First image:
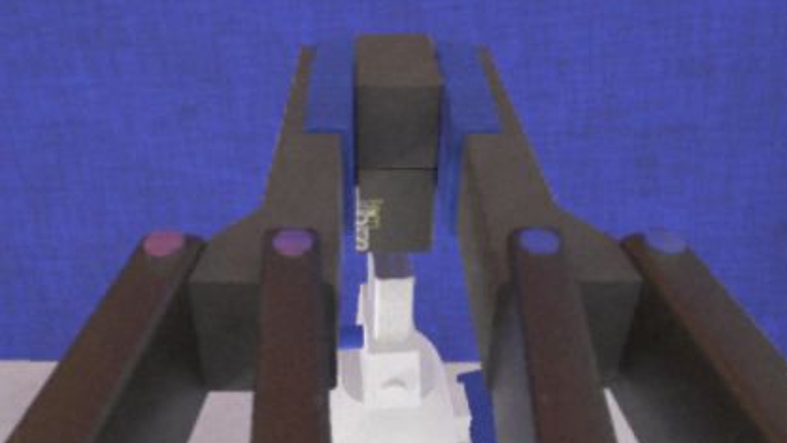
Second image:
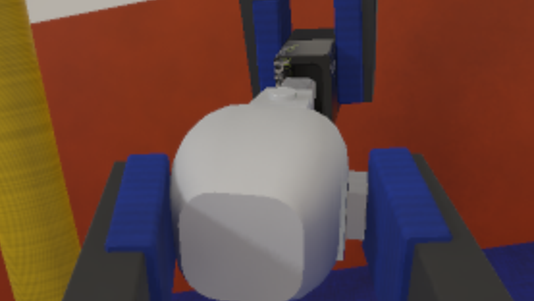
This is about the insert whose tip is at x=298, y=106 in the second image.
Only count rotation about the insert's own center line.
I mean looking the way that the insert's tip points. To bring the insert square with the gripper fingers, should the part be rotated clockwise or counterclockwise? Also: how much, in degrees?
0°
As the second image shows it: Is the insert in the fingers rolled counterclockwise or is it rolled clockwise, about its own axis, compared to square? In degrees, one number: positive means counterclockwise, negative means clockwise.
0
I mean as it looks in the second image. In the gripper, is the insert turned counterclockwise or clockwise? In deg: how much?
0°
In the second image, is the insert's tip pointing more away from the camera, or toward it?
away
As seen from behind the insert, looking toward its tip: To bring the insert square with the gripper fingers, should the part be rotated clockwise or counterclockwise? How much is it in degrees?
0°
